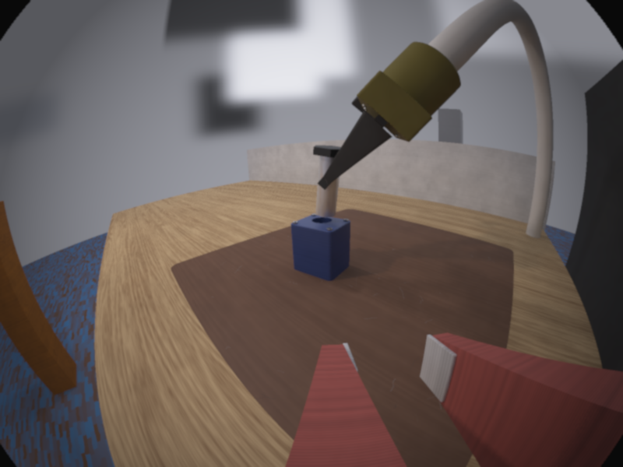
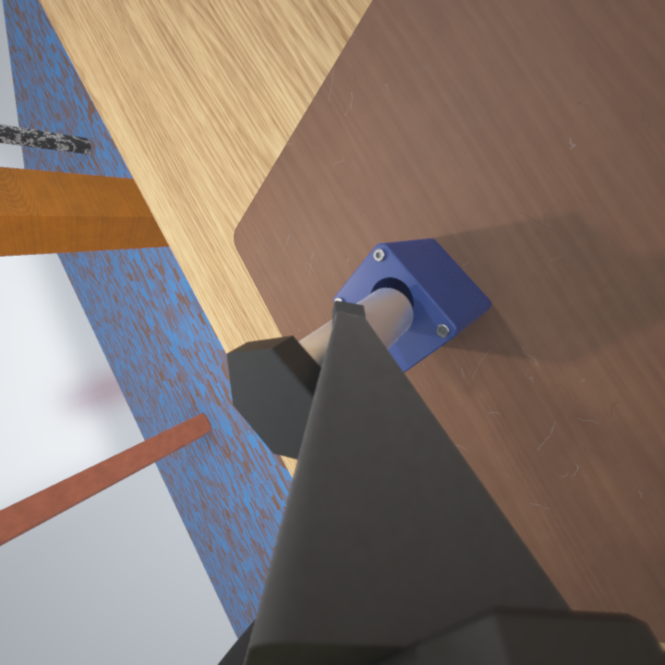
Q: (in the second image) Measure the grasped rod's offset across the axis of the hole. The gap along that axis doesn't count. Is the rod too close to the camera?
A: Yes.
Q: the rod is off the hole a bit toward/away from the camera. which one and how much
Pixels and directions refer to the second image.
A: toward, 2.6 mm
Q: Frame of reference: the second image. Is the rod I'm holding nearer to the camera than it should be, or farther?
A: It's nearer than it should be.
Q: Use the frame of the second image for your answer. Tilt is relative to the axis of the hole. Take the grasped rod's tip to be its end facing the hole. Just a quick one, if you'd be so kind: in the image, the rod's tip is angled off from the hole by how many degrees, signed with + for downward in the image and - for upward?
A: -9°
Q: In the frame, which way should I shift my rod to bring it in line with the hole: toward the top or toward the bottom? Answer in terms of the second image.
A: top
